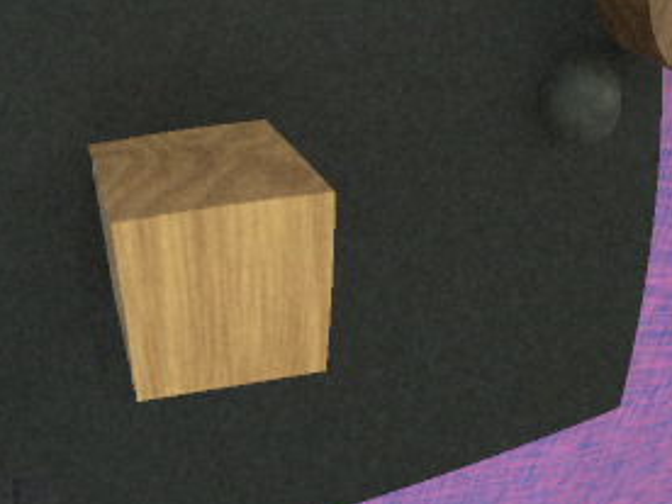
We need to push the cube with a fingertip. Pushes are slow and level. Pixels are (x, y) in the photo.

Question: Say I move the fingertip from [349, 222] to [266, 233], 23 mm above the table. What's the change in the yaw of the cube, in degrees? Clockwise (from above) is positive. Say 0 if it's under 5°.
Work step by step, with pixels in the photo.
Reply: In the photo, it goes mostly left.
The center of mass is at [207, 251]. Projected to the push's height, it's at [202, 242].
The push's line passes through the center of mass.
Pushing left, through the center of mass, slides it with almost no turn.
Answer: 0
